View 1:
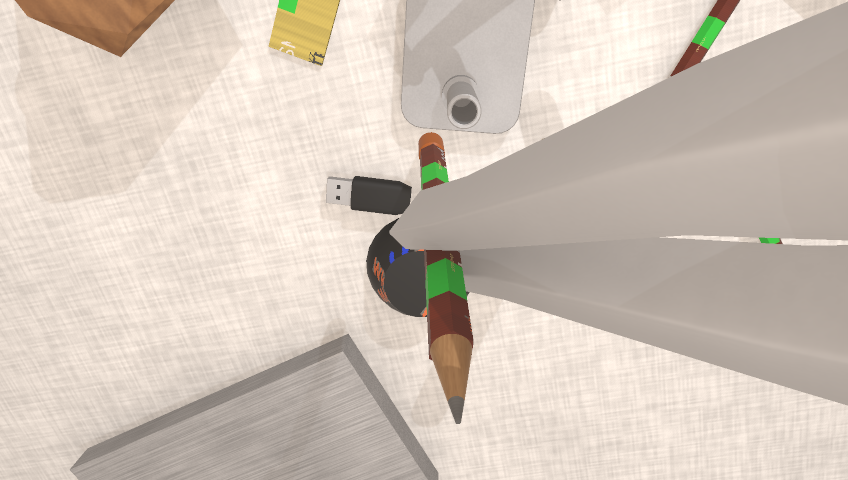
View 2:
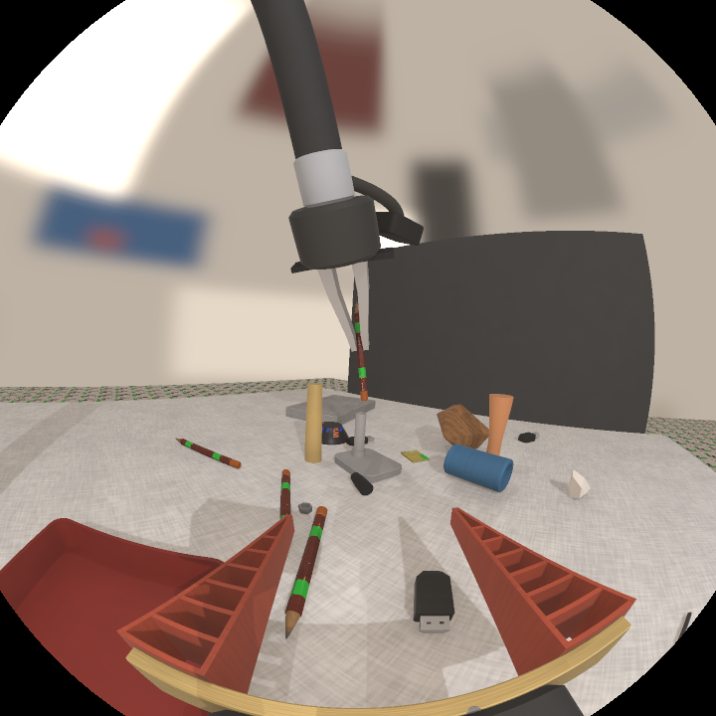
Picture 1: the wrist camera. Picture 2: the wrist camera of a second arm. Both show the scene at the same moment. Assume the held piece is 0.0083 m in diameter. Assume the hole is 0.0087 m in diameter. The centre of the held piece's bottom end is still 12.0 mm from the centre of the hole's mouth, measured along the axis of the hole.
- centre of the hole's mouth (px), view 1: [464, 111]
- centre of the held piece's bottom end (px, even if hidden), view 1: [430, 143]
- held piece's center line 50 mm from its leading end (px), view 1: [437, 211]
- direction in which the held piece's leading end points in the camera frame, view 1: [-0.02, -0.50, 0.87]
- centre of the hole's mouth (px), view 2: [361, 413]
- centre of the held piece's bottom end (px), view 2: [364, 400]
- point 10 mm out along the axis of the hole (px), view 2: [361, 404]
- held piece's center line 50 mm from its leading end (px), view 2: [361, 357]
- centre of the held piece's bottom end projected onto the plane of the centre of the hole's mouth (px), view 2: [363, 410]
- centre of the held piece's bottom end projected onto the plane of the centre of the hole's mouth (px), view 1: [431, 136]
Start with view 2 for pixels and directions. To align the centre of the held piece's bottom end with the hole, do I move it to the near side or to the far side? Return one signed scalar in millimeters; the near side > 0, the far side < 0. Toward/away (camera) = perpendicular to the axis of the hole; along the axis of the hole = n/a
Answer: 13.8
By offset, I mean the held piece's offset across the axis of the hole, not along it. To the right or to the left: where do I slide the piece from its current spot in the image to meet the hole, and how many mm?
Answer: To the left, 3.0 mm
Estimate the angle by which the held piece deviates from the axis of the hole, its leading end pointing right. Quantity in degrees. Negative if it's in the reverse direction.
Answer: 8
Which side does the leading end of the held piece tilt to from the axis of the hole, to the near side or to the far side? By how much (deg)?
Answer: near side, 4°
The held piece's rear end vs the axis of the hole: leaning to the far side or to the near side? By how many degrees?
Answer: far side, 4°
